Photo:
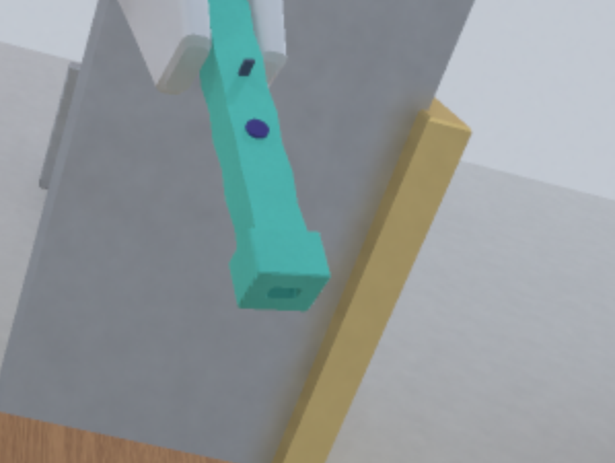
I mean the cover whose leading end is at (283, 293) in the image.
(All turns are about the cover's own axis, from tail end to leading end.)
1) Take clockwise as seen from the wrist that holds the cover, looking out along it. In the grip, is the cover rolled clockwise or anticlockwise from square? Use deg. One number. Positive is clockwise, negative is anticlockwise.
8

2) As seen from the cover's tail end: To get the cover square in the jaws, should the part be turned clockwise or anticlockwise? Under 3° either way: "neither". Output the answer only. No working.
Anticlockwise
